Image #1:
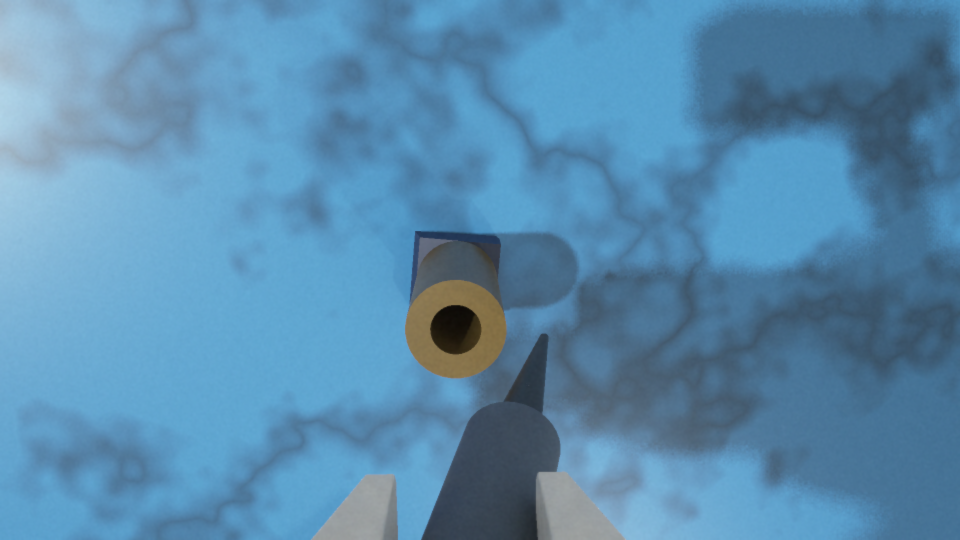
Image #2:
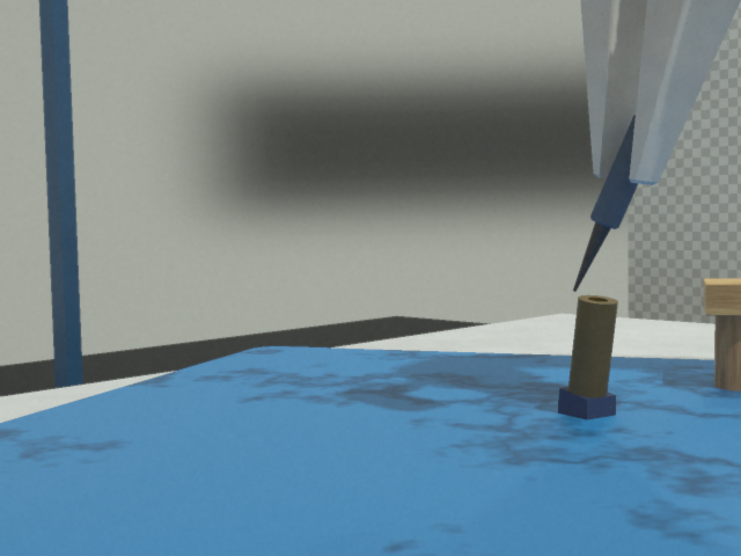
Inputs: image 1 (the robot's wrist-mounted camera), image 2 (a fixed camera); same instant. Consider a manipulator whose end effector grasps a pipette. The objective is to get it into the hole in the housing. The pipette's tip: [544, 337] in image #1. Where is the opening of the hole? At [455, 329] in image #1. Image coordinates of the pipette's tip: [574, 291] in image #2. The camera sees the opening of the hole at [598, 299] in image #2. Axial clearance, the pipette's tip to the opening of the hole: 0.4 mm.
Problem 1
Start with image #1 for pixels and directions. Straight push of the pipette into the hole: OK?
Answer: Not yet. Tilt the pipette's back end 12 degrees right and 11 degrees up in the image, pivoting on its tip. Move the pipette 0.016 m left and 0.001 m up in the image. Then guide it straight in.
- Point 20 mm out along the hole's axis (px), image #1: [455, 361]
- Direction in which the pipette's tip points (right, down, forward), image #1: [0.20, -0.37, 0.91]
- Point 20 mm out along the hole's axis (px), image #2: [602, 256]
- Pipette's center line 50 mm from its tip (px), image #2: [617, 192]
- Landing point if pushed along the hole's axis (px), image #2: [574, 292]
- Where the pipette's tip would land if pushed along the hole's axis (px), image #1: [543, 336]

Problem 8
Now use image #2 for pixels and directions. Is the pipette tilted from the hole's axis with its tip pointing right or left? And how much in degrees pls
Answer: Left, 17 degrees
